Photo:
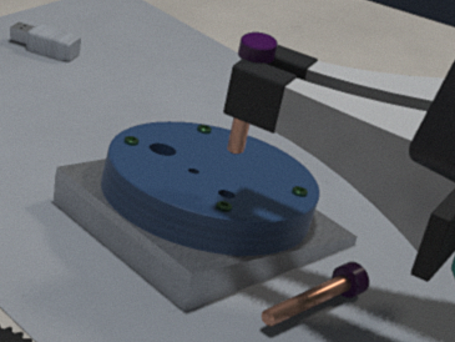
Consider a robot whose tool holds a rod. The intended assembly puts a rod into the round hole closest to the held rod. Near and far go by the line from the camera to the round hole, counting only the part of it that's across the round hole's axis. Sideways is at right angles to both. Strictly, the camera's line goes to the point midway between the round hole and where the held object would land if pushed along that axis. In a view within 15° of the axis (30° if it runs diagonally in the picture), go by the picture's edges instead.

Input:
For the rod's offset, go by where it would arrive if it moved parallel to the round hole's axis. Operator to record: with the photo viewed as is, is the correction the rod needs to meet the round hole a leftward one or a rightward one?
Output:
Rightward
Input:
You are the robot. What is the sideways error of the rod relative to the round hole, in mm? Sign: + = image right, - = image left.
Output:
-1.5 mm
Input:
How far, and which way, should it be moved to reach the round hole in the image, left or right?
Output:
1.5 mm right
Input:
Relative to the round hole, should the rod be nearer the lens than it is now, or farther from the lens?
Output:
Farther
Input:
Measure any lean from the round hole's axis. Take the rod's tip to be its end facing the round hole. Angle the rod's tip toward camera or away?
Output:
toward
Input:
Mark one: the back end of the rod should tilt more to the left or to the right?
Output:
right
